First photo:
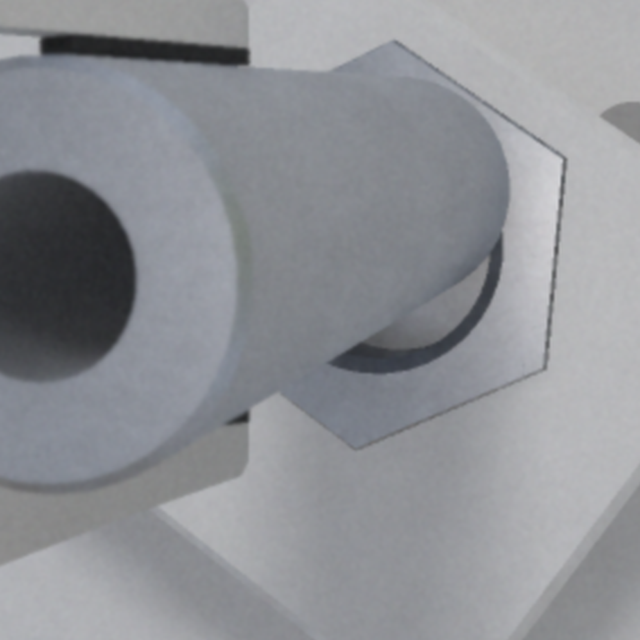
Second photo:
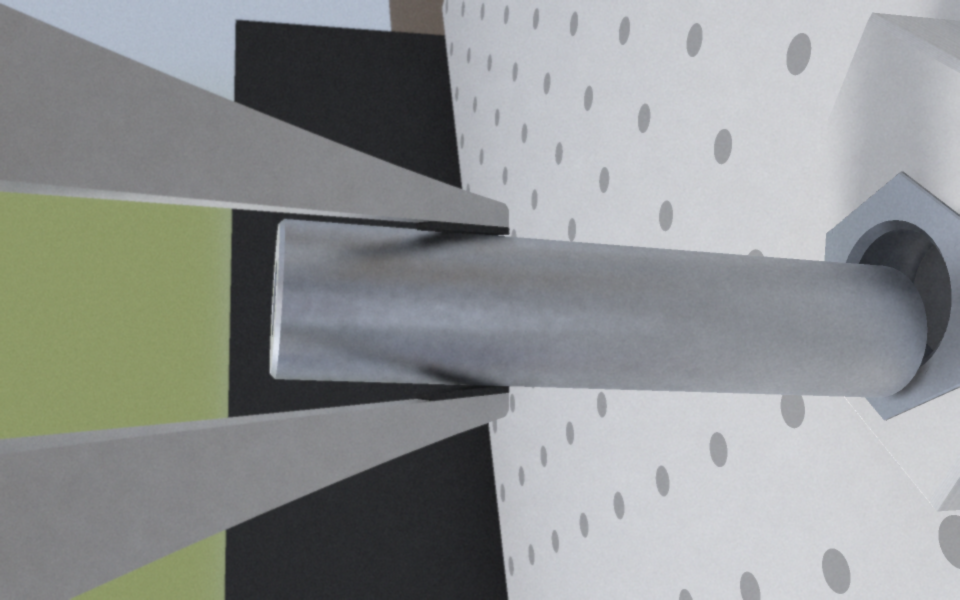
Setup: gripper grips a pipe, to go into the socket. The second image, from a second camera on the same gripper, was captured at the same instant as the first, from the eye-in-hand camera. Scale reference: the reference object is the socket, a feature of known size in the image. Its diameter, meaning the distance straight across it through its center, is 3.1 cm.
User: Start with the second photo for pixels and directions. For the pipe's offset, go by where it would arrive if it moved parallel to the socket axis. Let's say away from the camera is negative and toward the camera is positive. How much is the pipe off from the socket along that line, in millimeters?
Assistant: -3.5 mm
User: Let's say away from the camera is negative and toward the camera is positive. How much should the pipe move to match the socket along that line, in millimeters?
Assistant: +3.5 mm
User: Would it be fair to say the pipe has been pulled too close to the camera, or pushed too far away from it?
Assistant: pushed
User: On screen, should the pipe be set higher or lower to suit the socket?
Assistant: higher
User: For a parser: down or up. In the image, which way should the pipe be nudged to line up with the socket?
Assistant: up
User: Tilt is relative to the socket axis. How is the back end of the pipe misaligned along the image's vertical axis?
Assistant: Tilted up
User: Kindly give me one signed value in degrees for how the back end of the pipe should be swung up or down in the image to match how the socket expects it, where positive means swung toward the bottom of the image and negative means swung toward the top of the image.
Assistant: +3°
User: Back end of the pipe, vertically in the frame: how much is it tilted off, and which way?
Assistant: 3°, up
